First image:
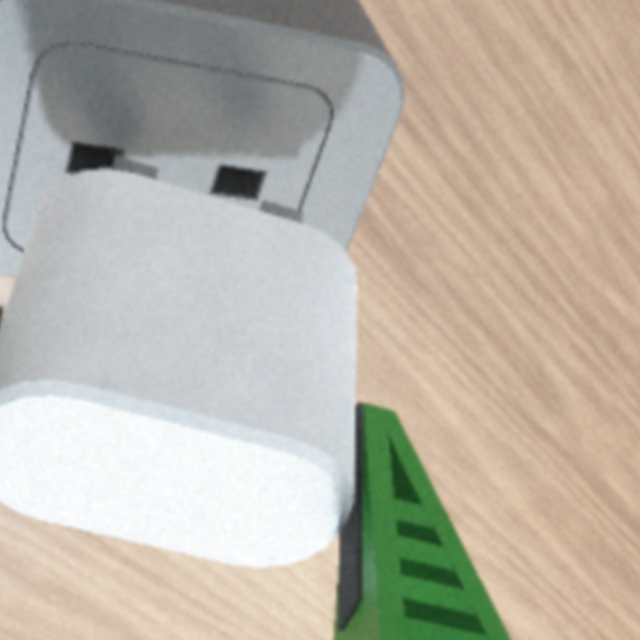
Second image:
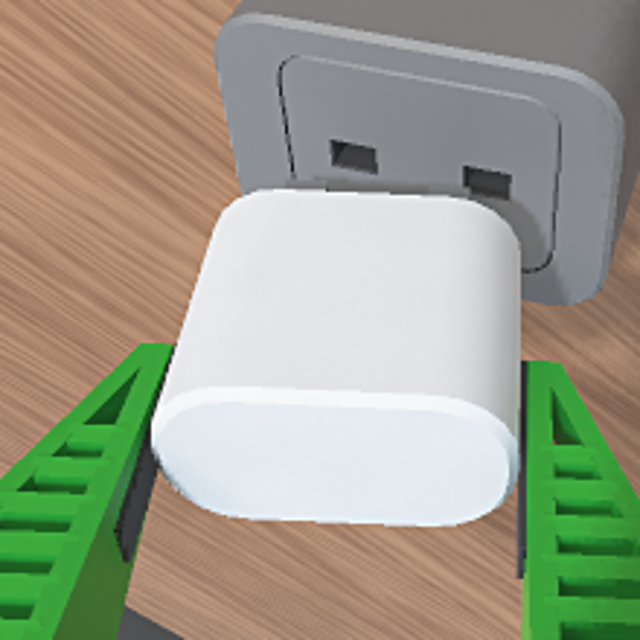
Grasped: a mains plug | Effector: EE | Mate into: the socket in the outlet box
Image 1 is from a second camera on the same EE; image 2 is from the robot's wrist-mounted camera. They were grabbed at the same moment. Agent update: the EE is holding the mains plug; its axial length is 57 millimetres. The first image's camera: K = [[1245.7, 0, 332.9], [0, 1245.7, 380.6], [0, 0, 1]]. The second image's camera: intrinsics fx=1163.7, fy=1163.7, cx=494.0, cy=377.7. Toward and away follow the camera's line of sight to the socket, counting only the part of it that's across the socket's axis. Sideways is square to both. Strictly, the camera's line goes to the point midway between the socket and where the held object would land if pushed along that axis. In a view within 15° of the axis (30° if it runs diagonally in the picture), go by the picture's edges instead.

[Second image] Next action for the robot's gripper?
Tilt the mains plug's tail end 11° left and 11° away from the camera, pivoting on its tip. Move the mains plug 4.2 mm right and 2.7 mm toward the camera. Then slide it straight in.
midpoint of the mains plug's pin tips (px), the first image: (208, 192)
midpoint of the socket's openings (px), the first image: (168, 172)
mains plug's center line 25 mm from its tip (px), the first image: (190, 303)
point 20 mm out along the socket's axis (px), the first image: (190, 250)
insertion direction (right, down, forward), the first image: [-0.24, -0.66, 0.71]
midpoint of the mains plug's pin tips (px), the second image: (378, 192)
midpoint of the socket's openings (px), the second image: (419, 170)
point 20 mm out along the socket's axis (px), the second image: (377, 256)
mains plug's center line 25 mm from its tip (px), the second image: (362, 295)
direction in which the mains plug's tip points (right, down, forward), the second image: [0.02, -0.70, 0.72]
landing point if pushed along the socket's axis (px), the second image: (390, 169)
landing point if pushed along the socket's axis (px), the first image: (201, 171)
